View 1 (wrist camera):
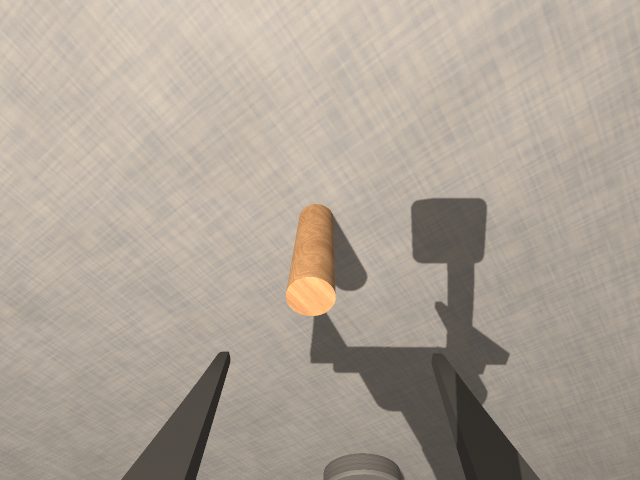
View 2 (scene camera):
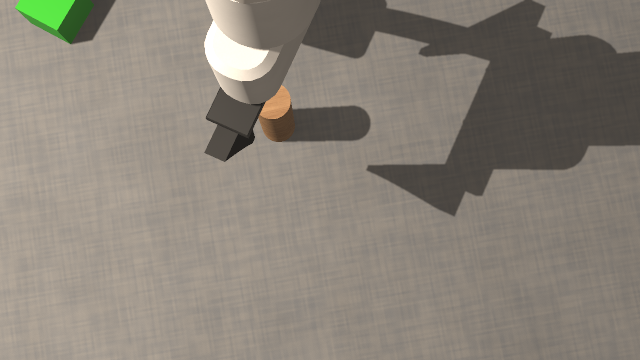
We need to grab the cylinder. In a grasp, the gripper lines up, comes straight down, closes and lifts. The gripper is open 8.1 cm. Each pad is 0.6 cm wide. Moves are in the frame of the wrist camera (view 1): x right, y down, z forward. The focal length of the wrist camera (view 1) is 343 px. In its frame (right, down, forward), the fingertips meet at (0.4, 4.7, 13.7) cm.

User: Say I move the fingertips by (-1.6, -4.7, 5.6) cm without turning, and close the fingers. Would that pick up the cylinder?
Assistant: No
